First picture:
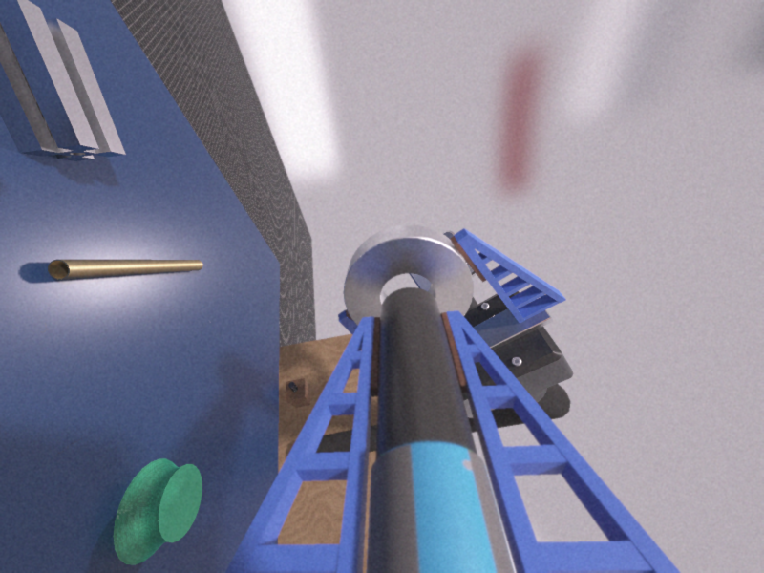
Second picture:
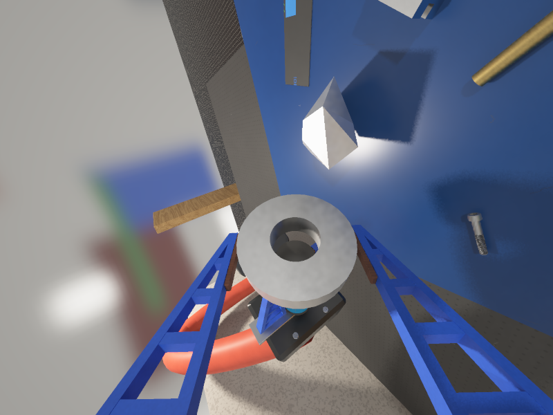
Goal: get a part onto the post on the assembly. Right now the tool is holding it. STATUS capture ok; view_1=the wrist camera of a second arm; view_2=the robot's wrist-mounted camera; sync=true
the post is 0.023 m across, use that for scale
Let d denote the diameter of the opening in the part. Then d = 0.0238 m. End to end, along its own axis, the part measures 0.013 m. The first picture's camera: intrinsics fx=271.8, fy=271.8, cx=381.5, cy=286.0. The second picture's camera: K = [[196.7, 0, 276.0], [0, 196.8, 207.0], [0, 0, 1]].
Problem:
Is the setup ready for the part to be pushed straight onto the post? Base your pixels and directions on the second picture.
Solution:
Yes. It's lined up and straight, so guide it straight on.

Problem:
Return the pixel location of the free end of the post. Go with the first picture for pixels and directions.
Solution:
[409, 311]

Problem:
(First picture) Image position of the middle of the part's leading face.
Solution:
[407, 297]

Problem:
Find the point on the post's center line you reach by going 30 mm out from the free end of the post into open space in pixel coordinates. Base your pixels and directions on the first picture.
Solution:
[405, 273]

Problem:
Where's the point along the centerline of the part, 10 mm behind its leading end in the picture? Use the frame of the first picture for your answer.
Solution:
[406, 285]

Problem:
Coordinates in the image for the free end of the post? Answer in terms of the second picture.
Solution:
[295, 258]

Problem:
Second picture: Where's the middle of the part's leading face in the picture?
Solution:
[295, 250]

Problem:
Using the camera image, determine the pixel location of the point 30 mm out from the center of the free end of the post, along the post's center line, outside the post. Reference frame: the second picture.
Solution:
[294, 229]

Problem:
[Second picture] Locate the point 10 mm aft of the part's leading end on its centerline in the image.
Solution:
[295, 240]

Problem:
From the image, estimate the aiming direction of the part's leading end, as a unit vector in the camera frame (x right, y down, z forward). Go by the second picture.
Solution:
[0.08, 0.63, 0.77]

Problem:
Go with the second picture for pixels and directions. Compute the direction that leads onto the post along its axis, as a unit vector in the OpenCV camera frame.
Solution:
[0.08, 0.63, 0.77]

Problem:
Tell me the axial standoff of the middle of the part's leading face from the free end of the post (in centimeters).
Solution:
0.97

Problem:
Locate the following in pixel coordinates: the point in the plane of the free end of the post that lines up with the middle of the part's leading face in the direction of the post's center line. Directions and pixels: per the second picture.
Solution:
[295, 258]

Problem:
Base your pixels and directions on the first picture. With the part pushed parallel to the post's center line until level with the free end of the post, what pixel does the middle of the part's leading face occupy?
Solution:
[409, 311]
